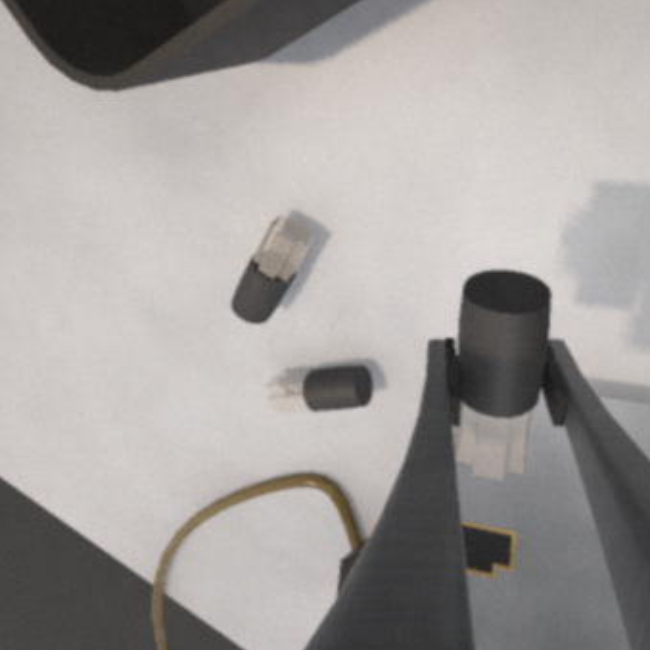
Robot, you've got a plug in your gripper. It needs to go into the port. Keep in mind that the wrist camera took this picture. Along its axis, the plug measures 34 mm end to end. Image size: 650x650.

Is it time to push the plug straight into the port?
Yes. It's lined up and straight, so slide it straight in.

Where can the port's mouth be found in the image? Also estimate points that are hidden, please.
[481, 544]

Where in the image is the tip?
[490, 453]

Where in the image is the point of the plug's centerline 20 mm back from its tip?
[499, 365]

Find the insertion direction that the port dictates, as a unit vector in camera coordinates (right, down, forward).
[0.00, 0.88, 0.47]

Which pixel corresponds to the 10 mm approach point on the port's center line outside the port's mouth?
[484, 512]

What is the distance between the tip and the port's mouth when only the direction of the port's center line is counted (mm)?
26.5

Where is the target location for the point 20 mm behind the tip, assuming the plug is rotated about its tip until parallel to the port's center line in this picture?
[499, 366]

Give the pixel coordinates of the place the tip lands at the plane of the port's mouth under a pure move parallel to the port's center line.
[481, 544]
